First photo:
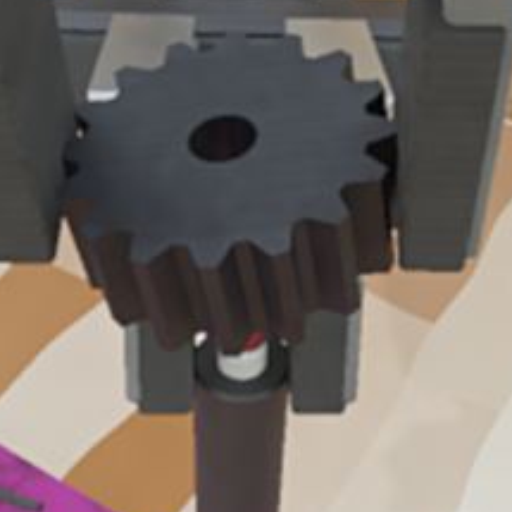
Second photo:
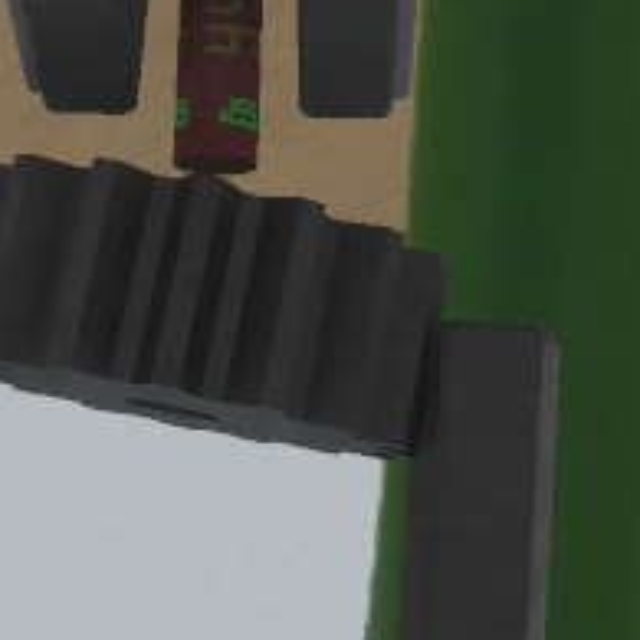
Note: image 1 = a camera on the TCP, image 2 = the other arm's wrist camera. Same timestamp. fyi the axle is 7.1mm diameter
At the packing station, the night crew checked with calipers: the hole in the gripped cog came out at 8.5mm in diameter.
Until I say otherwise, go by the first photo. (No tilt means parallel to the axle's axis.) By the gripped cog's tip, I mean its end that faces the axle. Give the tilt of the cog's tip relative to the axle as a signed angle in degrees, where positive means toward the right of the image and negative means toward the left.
+10.0°

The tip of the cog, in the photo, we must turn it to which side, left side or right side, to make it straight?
left

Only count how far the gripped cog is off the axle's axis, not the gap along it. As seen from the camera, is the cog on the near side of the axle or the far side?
near

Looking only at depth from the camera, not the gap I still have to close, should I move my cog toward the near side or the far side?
Toward the far side.

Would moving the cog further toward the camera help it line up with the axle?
No
